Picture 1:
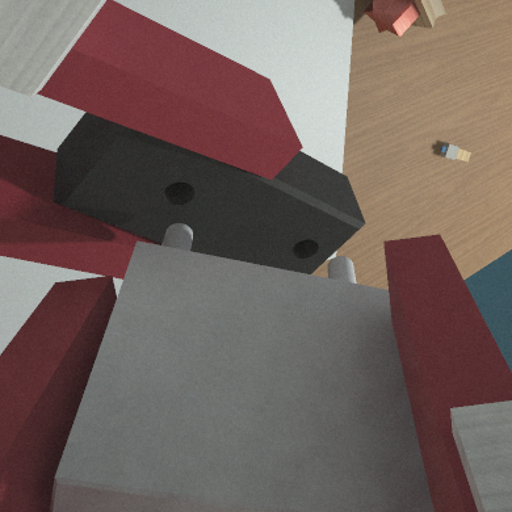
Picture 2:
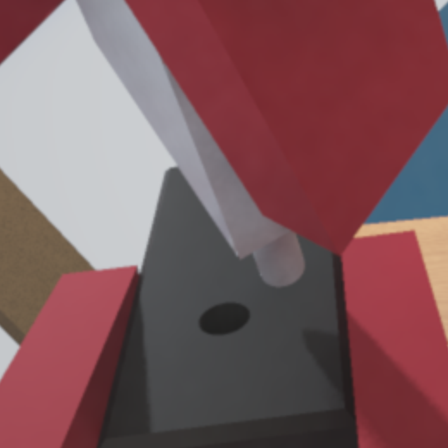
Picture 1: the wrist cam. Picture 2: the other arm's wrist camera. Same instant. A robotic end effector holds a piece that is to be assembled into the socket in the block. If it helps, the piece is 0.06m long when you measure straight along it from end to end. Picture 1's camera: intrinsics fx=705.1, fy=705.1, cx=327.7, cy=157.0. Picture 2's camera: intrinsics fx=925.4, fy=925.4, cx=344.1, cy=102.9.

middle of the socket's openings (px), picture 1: (246, 223)
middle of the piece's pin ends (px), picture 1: (261, 249)
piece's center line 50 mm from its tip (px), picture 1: (251, 467)
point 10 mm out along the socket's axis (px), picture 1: (254, 262)
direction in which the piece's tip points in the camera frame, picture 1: [-0.06, -0.43, 0.90]
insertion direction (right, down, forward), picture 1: [-0.24, -0.64, 0.74]
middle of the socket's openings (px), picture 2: (231, 240)
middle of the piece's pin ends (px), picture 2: (225, 189)
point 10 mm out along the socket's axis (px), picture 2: (218, 168)
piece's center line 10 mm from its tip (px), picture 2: (203, 132)
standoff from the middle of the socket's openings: 5.7 mm
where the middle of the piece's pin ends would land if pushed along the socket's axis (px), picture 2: (233, 229)
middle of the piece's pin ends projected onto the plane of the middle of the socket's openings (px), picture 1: (256, 227)
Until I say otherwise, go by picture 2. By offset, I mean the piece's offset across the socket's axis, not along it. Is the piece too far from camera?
Yes
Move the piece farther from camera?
No
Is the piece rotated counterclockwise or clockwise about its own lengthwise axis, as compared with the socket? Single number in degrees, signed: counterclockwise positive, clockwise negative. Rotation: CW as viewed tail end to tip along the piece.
25
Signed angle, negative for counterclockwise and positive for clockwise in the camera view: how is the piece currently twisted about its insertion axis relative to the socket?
-25°
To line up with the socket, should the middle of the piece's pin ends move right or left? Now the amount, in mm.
left, 0.4 mm
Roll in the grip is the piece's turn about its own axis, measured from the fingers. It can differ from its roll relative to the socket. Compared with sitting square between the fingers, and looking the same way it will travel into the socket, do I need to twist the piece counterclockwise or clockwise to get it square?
counterclockwise
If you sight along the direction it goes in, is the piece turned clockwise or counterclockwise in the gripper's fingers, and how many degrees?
Clockwise, 22 degrees
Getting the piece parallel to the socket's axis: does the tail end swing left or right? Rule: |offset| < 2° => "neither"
right
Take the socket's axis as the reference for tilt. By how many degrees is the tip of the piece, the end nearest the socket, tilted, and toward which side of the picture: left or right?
7° to the right
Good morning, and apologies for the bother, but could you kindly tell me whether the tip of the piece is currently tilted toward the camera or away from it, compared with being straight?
Away
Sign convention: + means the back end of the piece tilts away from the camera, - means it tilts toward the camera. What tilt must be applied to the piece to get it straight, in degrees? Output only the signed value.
+17
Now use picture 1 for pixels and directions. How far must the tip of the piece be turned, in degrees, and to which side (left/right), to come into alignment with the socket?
9 degrees, left
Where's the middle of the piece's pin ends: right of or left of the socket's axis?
right
